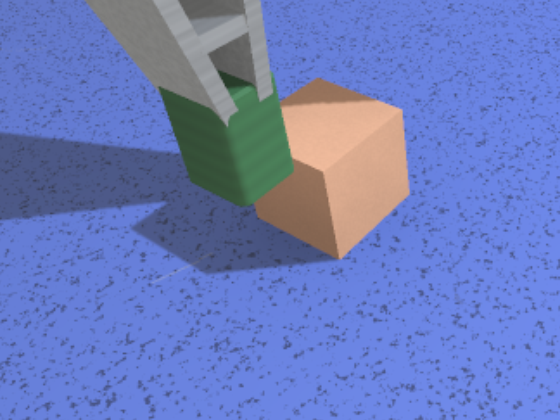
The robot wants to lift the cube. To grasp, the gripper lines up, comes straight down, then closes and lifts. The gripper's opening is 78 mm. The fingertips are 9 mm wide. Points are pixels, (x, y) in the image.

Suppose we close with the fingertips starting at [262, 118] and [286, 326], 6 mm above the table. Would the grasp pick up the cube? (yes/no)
no
